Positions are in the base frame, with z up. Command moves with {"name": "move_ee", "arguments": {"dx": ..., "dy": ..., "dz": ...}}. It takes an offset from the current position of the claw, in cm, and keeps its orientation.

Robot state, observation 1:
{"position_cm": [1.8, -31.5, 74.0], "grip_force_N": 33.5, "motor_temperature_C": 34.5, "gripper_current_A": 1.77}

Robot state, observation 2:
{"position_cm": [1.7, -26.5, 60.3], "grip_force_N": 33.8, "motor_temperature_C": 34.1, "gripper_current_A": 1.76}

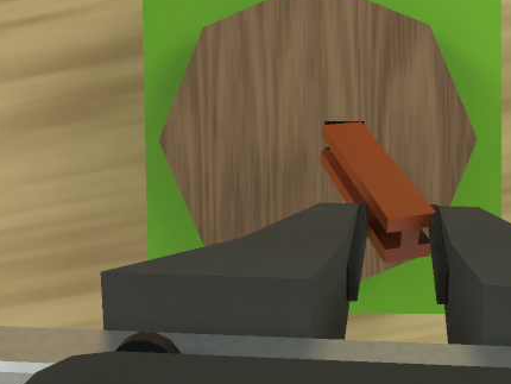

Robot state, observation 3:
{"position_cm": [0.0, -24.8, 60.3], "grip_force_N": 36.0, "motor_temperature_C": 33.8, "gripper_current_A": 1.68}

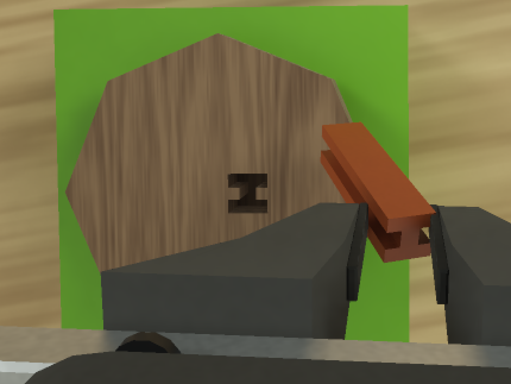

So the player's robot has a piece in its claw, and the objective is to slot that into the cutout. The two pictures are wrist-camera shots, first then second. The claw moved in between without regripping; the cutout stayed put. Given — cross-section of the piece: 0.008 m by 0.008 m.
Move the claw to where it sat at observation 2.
{"name": "move_ee", "arguments": {"dx": 1.7, "dy": -1.7, "dz": 0.0}}
